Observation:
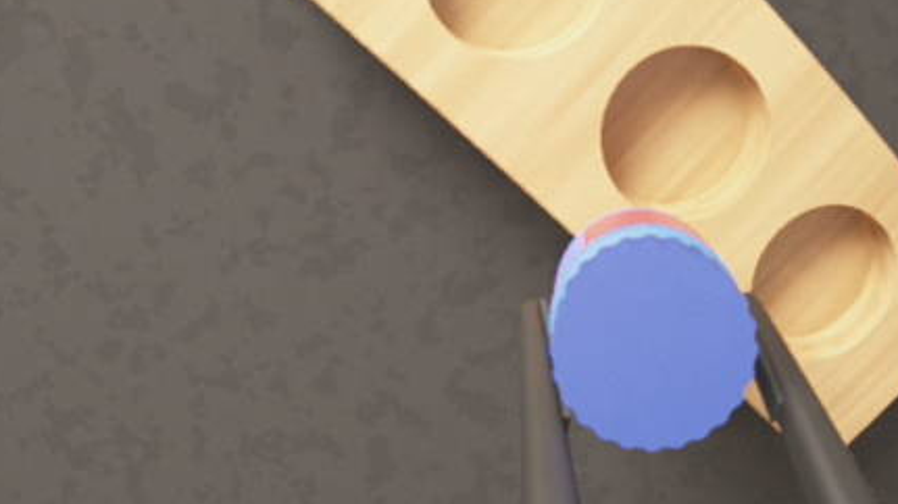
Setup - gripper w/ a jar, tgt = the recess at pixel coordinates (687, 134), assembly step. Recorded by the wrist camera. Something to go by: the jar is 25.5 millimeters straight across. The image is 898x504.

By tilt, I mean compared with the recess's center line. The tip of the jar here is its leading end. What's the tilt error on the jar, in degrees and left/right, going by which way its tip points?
12° right
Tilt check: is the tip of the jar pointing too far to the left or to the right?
right
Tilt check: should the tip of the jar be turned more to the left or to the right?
left
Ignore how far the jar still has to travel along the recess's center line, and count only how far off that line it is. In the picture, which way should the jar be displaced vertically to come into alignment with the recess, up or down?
Up
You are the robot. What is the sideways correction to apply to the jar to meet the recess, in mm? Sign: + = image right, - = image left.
+9 mm
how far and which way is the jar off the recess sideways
9 mm left
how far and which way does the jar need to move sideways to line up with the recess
9 mm right
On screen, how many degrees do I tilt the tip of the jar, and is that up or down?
11°, up
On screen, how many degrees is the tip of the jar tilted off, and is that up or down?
11°, down
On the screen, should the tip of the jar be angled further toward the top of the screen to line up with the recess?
Yes
